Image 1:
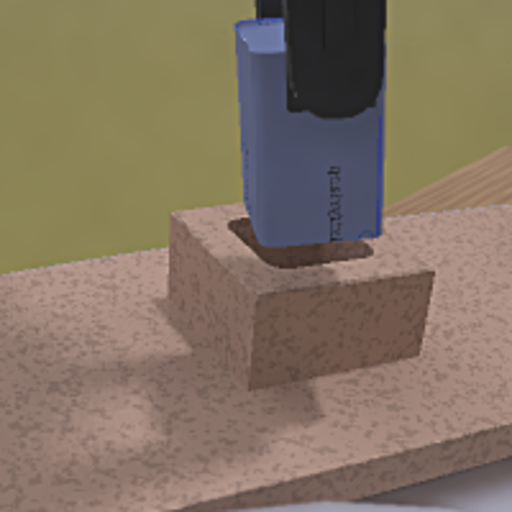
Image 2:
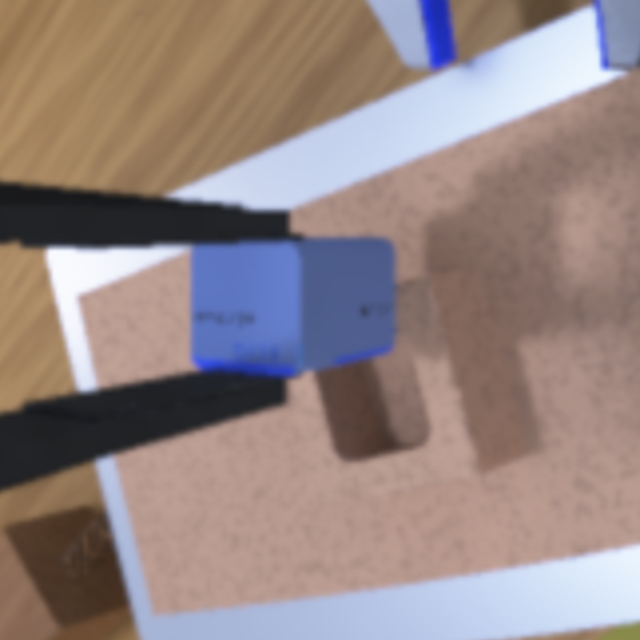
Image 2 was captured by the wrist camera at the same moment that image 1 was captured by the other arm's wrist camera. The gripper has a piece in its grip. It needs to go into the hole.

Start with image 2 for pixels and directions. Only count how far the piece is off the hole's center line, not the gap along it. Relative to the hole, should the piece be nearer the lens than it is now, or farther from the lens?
Farther
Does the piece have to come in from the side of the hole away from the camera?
No
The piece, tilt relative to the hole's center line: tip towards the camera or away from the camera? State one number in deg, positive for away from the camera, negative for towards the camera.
7
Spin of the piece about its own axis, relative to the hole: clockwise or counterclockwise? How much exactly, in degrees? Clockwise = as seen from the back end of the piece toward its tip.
18° clockwise
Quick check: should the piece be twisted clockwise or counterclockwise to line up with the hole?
counterclockwise
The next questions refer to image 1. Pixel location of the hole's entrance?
(299, 237)
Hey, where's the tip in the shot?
(310, 216)
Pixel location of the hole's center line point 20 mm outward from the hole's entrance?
(312, 108)
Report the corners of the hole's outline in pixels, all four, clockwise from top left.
(220, 221), (321, 208), (382, 255), (274, 271)
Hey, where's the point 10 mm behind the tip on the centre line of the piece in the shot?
(310, 143)
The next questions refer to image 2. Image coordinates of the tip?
(343, 294)
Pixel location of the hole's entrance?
(370, 397)
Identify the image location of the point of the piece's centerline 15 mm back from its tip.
(285, 302)
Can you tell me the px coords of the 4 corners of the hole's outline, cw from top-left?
(308, 353), (403, 324), (435, 444), (338, 466)
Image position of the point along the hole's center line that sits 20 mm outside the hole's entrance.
(284, 418)
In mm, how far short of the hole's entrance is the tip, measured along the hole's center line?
10 mm
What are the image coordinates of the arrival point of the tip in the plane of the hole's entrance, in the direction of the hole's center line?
(386, 289)
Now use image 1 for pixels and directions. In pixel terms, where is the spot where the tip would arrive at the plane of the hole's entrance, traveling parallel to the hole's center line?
(303, 288)
